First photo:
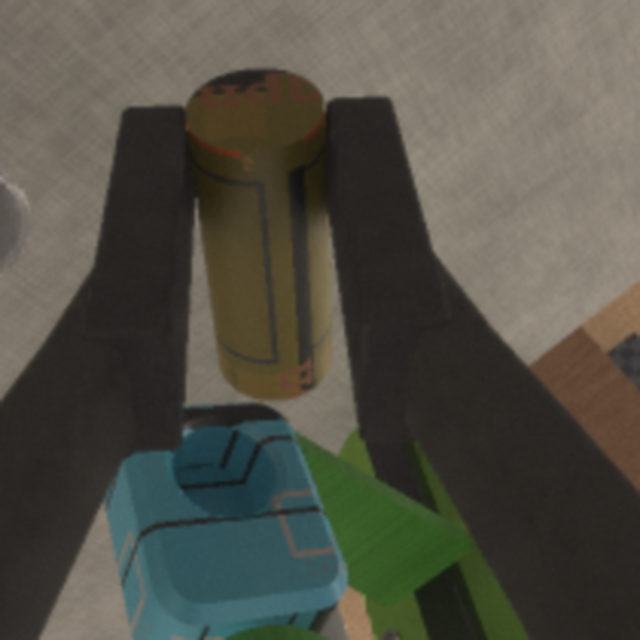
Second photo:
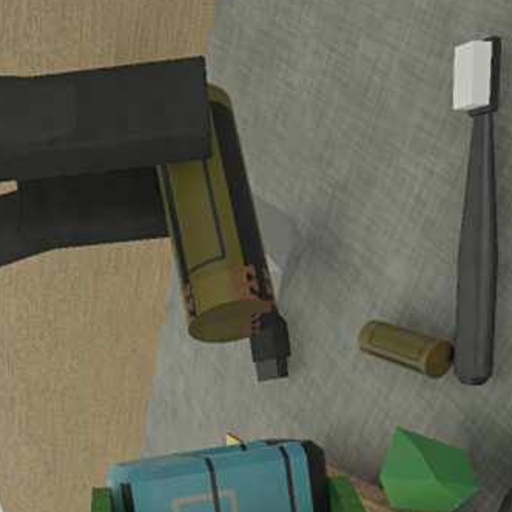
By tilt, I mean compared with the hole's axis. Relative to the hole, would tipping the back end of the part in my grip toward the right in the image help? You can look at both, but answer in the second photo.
Yes

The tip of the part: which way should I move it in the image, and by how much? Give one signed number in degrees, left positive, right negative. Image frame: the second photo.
4°

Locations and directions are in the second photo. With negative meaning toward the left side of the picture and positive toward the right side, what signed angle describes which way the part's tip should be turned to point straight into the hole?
-4°

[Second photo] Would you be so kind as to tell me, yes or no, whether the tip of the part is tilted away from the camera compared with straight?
No

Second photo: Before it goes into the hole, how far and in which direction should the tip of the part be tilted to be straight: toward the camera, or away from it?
20° away from the camera

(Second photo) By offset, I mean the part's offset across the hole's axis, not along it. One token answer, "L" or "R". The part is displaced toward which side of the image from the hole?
R

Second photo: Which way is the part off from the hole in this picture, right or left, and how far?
Right, 2.8 mm

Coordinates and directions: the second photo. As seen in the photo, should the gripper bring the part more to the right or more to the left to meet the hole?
It should bring it more to the left.

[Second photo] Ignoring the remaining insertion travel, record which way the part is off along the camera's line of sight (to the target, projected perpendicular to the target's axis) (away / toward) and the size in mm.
Toward, 1.1 mm
